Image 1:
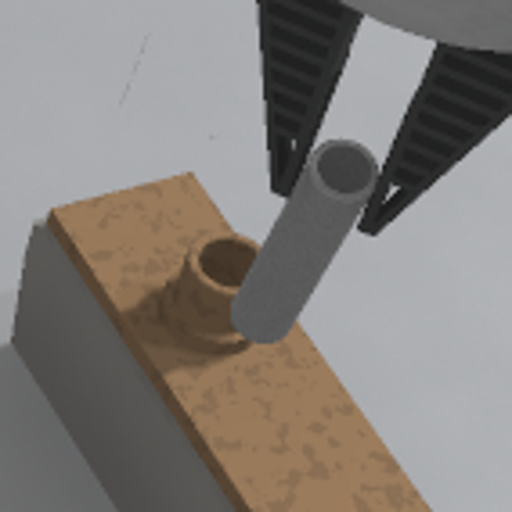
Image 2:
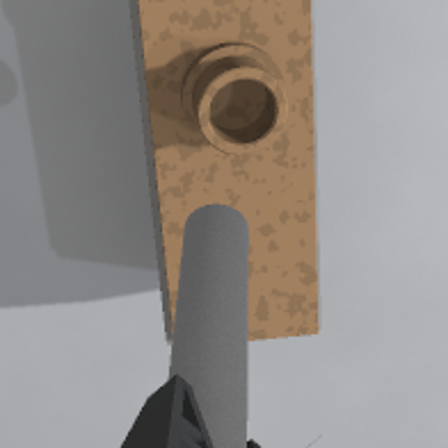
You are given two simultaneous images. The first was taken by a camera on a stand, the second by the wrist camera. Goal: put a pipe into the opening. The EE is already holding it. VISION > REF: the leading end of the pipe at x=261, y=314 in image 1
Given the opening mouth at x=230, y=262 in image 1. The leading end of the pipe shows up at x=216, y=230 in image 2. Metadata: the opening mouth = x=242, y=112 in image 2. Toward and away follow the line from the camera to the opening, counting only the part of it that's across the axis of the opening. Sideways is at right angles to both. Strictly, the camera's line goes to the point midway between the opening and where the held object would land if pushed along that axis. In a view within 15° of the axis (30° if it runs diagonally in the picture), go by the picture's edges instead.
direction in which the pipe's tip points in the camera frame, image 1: [-0.06, 0.41, 0.91]
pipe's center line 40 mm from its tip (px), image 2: x=208, y=372
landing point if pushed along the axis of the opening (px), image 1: x=249, y=344
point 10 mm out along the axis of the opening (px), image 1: x=242, y=230
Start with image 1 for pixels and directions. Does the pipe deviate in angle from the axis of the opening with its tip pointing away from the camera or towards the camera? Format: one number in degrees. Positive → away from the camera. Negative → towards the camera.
15.9
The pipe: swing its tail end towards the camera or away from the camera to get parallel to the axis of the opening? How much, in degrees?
away, 15.9°
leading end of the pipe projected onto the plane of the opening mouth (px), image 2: x=211, y=213
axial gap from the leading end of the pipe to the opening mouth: 9.6 mm
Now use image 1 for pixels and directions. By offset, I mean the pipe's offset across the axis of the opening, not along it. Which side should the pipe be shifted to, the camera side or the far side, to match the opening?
The far side, 20.2 mm.
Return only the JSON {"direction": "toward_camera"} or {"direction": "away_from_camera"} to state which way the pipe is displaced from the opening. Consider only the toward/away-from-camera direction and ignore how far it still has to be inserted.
{"direction": "toward_camera"}
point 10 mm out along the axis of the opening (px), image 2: x=249, y=126
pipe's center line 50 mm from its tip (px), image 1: x=323, y=206
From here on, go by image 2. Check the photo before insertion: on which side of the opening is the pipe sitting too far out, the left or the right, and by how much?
The left, 13.6 mm
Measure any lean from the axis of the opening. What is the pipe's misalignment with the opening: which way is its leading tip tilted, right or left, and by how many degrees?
Right, 12.6 degrees
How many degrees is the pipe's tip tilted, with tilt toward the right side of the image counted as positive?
12.6°
